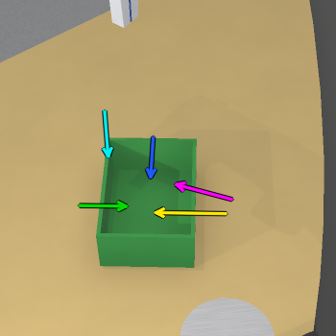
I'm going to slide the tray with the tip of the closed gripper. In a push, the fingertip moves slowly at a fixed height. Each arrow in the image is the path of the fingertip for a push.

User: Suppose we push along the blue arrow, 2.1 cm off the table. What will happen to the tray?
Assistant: It slides along with almost no turn.
